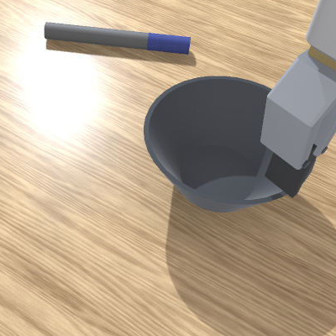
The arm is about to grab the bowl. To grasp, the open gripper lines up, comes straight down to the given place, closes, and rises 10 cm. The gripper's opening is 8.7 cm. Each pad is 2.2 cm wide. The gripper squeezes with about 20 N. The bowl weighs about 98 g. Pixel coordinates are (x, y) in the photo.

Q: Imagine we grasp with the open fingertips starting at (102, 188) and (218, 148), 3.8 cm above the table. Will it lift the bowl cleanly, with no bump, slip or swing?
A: No.
